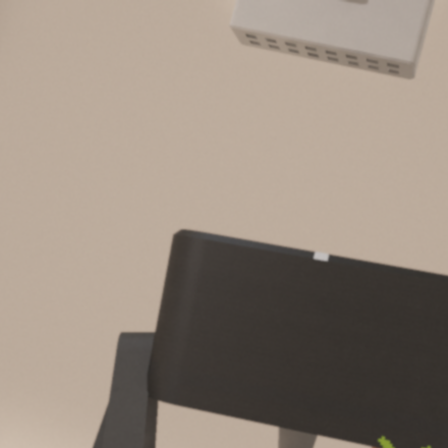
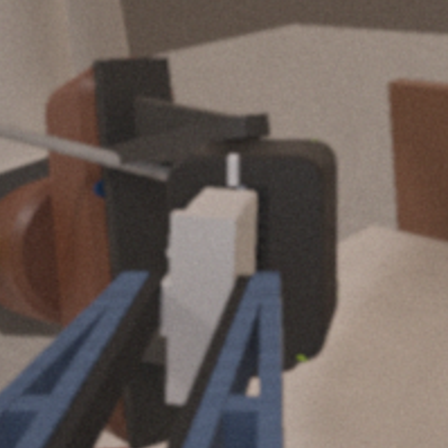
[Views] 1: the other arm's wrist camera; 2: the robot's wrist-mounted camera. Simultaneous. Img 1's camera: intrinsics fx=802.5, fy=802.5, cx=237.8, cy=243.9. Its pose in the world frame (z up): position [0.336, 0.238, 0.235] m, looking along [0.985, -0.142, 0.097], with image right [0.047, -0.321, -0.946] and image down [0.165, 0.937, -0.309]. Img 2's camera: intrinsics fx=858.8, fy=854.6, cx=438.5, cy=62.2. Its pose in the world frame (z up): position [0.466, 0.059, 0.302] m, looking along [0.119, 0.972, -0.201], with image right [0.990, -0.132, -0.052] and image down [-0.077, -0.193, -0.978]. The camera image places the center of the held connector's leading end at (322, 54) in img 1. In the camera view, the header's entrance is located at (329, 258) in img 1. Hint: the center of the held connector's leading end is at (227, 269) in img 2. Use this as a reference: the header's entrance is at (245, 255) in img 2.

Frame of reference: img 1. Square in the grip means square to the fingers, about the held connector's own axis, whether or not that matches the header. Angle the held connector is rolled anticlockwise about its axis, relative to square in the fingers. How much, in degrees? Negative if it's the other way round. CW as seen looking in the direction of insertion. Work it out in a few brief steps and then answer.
Across its leading end, its midline runs from (234, 35) to (414, 73)
Square in the fingers, that would run from (232, 33) to (414, 74)
So it's rolled about 4° clockwise
Answer: -4
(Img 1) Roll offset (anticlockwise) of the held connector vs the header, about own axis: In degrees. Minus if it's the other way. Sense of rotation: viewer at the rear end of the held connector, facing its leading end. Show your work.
Across its leading end, its midline runs from (234, 35) to (414, 73)
Matched to the header, that would run from (232, 33) to (414, 74)
So it's rolled about 4° clockwise
Answer: -4
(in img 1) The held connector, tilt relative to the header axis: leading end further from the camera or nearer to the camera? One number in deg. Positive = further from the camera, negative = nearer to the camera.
0
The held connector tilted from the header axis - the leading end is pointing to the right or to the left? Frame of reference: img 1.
left
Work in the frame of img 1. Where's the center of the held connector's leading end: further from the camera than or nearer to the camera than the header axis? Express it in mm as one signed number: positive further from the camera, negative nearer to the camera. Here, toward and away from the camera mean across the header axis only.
+4.1
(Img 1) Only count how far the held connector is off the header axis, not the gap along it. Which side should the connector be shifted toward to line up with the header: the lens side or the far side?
the lens side
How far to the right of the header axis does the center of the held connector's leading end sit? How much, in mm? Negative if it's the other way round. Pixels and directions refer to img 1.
-6.1
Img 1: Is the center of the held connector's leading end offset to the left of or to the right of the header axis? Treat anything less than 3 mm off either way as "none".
left
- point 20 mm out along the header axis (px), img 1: (354, 116)
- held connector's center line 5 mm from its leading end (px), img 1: (330, 20)
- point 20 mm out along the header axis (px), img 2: (219, 289)
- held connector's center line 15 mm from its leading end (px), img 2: (201, 310)
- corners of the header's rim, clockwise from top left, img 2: (221, 186), (268, 186), (270, 325), (223, 325)
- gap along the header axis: 29.1 mm
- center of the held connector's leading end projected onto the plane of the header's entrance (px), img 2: (264, 224)
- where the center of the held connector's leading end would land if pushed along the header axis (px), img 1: (286, 251)
